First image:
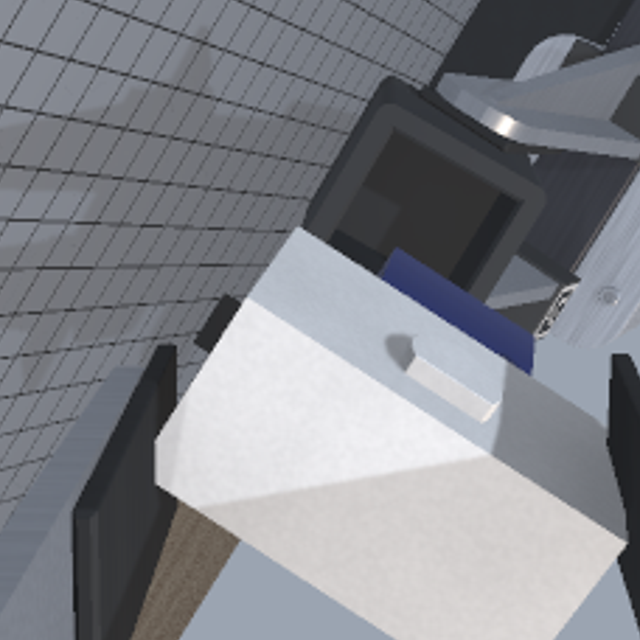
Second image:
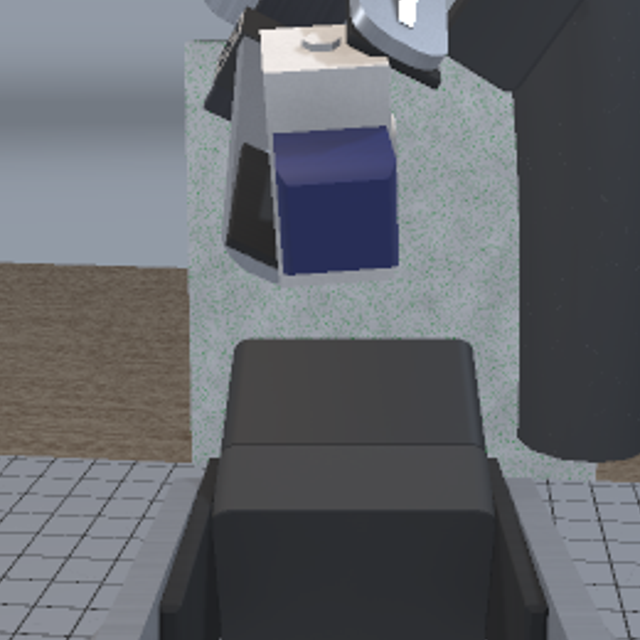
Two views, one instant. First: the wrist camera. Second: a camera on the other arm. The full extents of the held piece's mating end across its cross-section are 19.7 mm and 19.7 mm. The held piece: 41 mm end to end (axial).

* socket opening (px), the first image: [419, 227]
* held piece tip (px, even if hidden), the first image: [424, 345]
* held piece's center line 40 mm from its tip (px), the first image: [378, 499]
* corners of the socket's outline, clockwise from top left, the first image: [393, 131], [518, 202], [445, 321], [321, 252]
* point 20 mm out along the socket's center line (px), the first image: [421, 263]
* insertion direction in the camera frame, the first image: [0.02, -0.17, 0.98]
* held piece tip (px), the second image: [340, 227]
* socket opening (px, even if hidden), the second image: [353, 429]
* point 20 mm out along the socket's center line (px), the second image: [353, 336]
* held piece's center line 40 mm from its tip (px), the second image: [323, 133]
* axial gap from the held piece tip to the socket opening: 47 mm
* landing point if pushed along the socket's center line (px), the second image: [337, 422]
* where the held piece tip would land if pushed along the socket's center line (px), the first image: [420, 243]
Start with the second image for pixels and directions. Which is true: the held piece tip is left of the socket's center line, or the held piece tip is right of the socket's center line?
left
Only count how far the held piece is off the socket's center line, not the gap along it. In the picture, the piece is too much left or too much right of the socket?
Too much left
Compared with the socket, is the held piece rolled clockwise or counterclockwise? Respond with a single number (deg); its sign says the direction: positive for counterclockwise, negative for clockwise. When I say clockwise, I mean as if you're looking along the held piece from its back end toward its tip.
-2.0
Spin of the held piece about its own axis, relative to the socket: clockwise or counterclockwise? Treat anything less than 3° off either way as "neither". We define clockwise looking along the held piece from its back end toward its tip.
neither
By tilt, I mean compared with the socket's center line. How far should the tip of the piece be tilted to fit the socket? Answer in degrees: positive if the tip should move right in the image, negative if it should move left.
-5.1°
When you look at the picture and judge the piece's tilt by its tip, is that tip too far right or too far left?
The tip is too far right.
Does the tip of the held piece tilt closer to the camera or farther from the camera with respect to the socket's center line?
closer
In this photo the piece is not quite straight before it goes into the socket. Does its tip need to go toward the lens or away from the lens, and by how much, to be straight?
Away from the lens, 5.4°
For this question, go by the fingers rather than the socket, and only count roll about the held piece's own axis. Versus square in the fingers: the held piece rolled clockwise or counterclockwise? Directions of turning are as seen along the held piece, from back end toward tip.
clockwise
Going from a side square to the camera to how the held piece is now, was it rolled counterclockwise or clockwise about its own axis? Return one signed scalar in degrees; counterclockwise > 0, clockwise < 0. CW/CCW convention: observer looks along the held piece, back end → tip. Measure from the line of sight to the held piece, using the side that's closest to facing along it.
6.4
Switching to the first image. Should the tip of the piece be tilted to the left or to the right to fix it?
The tip should be tilted to the left.
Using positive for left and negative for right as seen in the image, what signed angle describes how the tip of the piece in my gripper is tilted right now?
-7.3°
